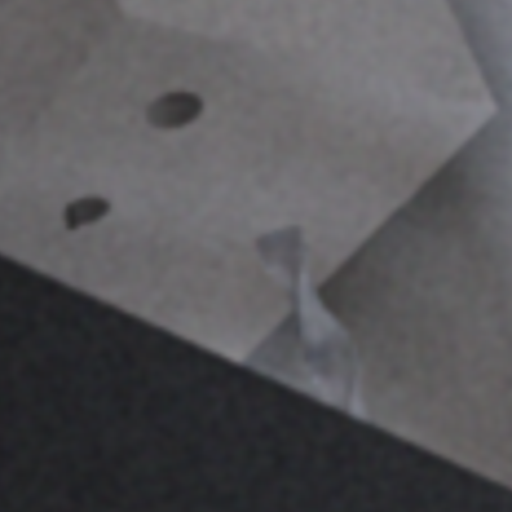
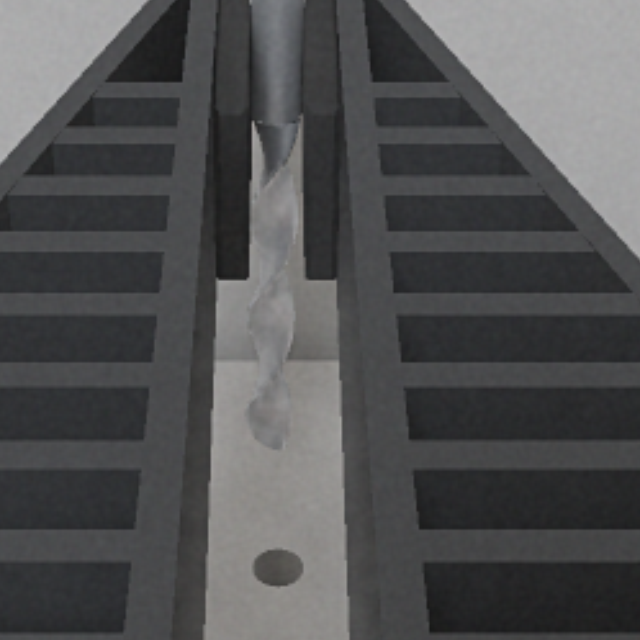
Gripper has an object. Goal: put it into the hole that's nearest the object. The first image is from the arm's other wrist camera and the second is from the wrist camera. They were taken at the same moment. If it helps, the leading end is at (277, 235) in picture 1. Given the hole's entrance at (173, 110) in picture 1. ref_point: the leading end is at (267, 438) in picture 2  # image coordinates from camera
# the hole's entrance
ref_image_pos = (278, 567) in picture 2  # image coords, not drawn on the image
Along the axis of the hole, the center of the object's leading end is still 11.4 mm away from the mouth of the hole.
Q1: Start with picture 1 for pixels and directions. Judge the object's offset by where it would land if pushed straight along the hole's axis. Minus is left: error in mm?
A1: 3.5 mm

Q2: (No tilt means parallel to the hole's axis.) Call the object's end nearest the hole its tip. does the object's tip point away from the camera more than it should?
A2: no

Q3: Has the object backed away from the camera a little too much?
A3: Yes

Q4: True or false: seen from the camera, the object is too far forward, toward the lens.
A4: False
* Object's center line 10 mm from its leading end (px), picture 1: (326, 346)
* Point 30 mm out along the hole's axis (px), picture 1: (318, 445)
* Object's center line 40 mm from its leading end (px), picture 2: (277, 34)
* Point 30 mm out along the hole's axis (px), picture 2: (278, 298)
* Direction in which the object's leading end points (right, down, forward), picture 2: [-0.02, 0.87, 0.50]
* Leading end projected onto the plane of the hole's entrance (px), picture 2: (268, 534)
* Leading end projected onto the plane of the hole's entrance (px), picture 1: (223, 113)

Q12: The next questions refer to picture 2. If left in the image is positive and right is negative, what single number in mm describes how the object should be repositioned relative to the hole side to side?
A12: -0.9 mm

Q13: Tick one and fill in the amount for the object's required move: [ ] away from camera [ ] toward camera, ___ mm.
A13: Toward camera, 4.1 mm
